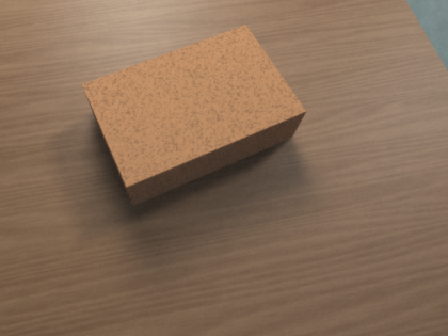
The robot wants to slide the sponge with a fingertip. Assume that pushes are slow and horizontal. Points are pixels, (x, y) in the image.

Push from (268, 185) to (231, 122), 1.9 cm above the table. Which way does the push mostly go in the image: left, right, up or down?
up

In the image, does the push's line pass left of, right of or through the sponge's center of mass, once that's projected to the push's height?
Right of it

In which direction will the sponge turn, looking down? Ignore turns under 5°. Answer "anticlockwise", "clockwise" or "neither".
anticlockwise
